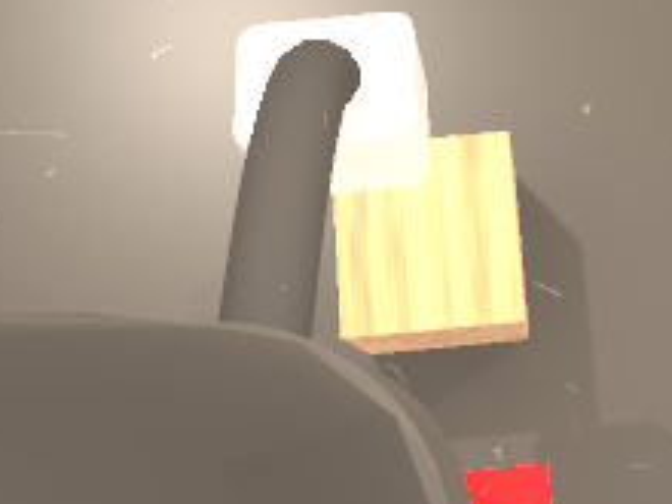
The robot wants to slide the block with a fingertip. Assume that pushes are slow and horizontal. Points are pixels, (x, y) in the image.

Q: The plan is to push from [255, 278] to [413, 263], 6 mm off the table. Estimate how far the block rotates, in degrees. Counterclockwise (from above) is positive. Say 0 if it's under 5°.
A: 0
